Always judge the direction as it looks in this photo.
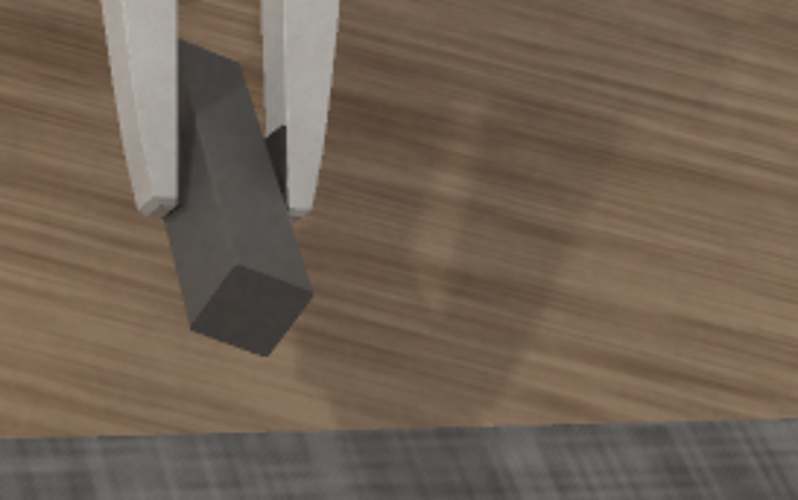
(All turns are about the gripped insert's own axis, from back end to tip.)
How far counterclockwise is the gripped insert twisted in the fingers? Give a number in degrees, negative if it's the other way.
-17

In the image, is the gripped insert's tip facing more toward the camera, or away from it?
toward
